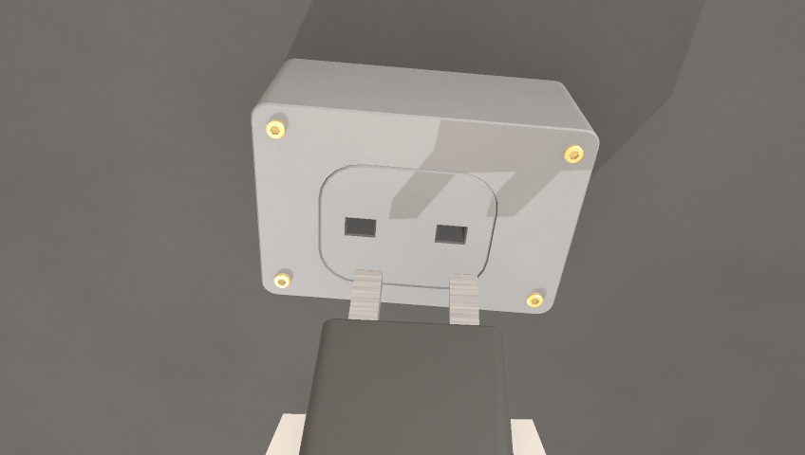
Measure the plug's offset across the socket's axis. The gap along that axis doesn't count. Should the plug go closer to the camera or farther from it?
Closer
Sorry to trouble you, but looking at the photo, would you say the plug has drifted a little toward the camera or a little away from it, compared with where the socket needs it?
away
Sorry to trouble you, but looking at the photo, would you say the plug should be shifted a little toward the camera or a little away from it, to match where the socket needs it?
toward
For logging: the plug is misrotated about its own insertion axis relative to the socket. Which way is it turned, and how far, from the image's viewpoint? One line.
counterclockwise 4.1 degrees
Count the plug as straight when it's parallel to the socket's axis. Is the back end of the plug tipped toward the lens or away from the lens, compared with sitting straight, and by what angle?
Away from the lens, 14.9°
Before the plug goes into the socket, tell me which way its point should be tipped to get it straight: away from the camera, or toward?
Away
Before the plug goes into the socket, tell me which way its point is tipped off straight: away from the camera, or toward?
Toward
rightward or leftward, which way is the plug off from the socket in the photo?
rightward
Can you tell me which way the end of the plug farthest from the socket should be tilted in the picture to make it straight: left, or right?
Right
